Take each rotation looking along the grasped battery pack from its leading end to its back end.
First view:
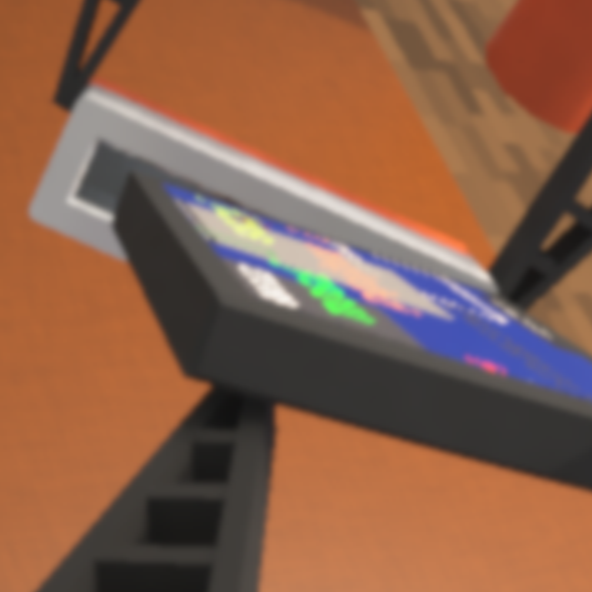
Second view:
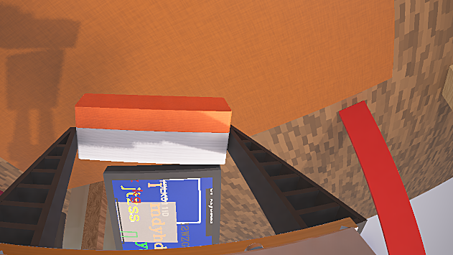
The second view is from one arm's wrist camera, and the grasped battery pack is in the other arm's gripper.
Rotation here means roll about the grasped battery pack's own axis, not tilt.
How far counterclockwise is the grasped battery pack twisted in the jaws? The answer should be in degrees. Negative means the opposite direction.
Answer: +21

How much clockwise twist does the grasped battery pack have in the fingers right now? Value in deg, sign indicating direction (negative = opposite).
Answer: -21
